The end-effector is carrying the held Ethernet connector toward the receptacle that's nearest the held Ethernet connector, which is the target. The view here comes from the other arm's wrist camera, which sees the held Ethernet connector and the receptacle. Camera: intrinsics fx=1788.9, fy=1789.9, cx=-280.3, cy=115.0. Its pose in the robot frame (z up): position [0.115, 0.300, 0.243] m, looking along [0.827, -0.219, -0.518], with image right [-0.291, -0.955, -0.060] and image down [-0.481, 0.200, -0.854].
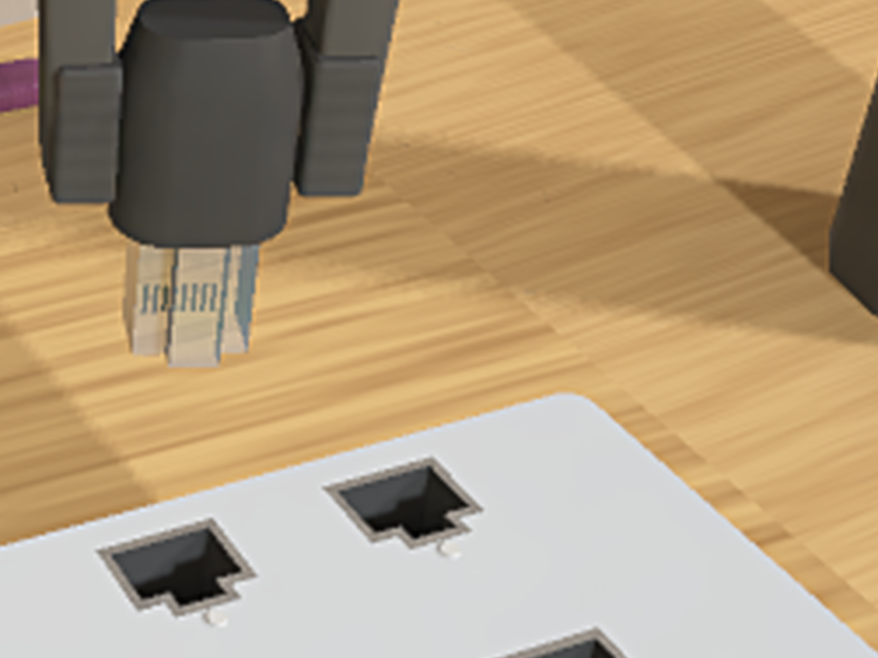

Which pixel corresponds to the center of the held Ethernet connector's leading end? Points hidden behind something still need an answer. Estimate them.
x=183, y=335

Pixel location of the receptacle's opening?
x=176, y=563

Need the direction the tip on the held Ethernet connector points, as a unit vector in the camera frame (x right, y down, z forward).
[0.06, 0.85, 0.52]

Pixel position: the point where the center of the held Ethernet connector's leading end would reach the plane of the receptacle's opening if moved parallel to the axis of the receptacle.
x=164, y=541

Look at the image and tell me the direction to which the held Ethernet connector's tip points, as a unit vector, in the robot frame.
[0.00, 0.00, -1.00]

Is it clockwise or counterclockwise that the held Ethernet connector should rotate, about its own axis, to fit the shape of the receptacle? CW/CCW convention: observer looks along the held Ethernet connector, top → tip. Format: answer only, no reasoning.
Counterclockwise

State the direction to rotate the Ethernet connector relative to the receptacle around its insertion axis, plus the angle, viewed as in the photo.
counterclockwise, 19°

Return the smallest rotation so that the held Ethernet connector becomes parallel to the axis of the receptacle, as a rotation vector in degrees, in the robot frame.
[0, 0, 0]

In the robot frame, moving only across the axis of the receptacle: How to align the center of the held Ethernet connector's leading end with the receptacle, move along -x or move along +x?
-x

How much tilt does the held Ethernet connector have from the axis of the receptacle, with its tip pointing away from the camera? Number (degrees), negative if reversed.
0

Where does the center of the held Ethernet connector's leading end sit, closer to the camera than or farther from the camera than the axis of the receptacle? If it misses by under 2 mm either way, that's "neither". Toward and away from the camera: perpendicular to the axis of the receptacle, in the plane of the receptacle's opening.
Farther

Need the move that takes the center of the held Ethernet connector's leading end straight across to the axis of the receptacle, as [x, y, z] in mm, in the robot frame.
[-3.4, 0.4, 0.0]
